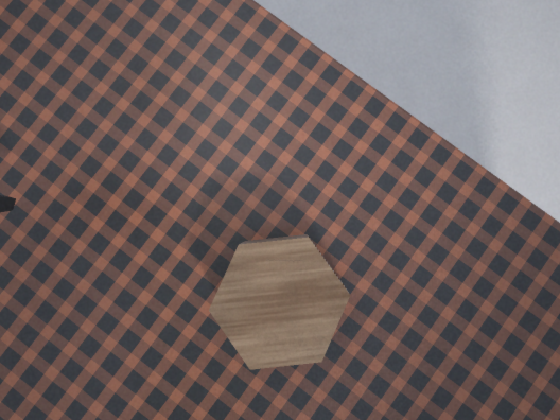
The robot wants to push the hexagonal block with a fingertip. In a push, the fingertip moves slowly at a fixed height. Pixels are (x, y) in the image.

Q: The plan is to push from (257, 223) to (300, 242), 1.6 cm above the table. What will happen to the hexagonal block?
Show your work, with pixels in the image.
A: In the image, it goes mostly right.
The center of mass is at (280, 297).
The push's line passes above the center of mass.
Pushing right, above the center of mass, turns it clockwise.
Answer: It slides, and turns clockwise by about 15° (seen from above).
